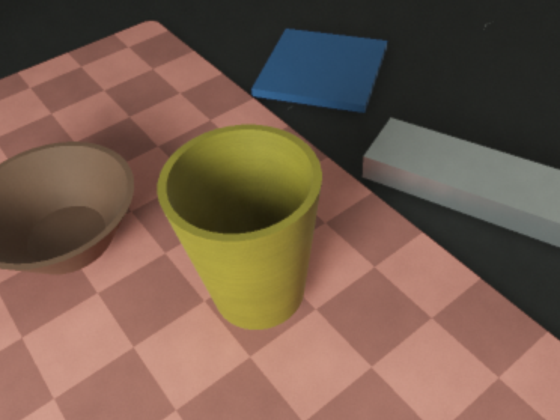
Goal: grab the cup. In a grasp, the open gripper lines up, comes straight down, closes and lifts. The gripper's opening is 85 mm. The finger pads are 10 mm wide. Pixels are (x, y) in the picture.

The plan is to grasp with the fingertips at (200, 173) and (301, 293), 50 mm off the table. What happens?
It's held firmly, and lifts cleanly.
